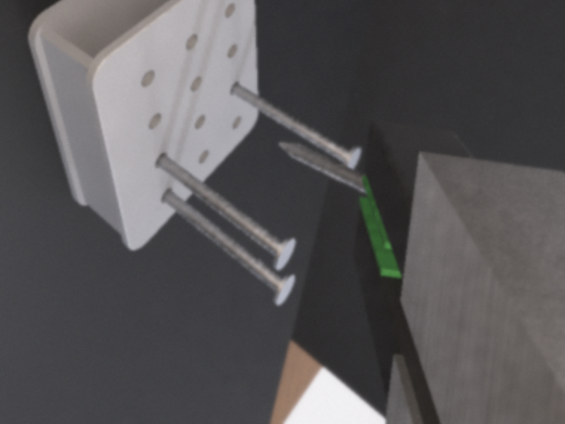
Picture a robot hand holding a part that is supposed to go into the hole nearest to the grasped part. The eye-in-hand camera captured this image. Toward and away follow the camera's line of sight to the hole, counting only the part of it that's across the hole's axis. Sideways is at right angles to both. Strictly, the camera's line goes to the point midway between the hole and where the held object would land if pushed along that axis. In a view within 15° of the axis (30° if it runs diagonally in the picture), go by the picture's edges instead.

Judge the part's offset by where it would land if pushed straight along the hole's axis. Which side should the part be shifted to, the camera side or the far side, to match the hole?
The far side, 2.5 mm.
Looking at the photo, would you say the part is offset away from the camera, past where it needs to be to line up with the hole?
No
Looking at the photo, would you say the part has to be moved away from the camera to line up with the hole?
Yes
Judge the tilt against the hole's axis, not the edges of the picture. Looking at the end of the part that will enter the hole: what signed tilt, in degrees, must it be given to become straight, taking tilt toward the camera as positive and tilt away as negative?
13.6°
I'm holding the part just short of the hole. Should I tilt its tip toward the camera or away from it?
Toward the camera.
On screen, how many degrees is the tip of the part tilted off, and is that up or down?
5.8°, down
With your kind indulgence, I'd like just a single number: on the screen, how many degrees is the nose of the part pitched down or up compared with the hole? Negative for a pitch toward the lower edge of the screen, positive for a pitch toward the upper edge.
-5.8°
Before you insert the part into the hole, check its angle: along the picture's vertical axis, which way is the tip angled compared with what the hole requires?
Down
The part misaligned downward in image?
Yes
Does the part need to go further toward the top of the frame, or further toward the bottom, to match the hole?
Further toward the top
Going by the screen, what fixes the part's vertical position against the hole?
Bring it higher
